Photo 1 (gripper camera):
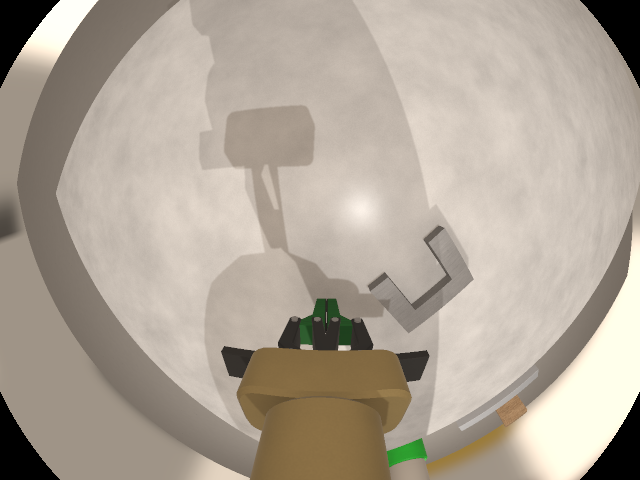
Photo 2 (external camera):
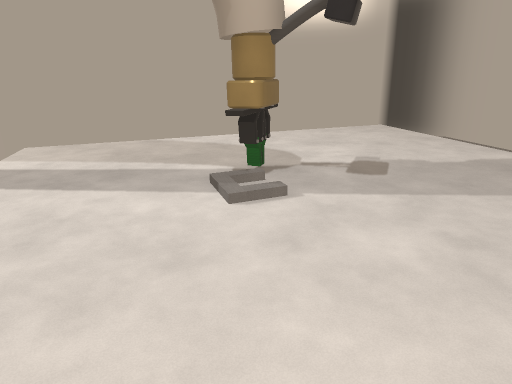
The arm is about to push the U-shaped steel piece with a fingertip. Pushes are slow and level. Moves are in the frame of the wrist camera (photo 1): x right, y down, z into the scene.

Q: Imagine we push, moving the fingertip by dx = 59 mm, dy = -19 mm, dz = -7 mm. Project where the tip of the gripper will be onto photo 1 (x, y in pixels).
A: (400, 284)

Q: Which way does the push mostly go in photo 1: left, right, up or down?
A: right

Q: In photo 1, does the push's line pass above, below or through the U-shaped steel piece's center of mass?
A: Above it

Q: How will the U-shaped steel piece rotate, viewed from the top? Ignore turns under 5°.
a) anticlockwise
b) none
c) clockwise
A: c
